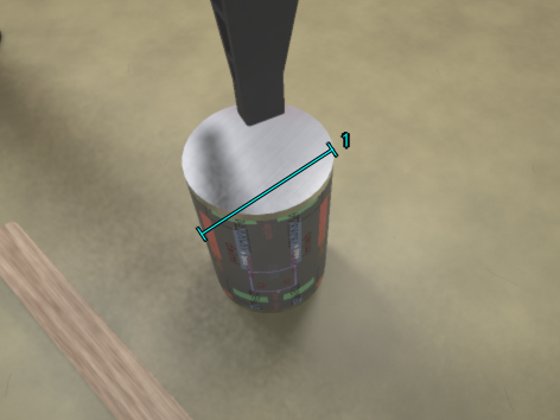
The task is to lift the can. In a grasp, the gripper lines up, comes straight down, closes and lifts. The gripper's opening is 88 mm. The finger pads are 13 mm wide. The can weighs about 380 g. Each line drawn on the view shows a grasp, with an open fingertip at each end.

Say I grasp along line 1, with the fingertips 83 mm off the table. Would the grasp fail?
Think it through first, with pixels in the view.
Open fingertips: (201, 234) and (332, 149)
Way in: clear.
The fingers overlap it by 27 mm from their tips.
Width at the pads: 73 mm
Once gripped, the pads press on it head-on.
Weight: about 380 g
Center of mass: (265, 216), 4 mm horizontally from the middle of where it's gripped
The pads can hold that.
Answer: No.
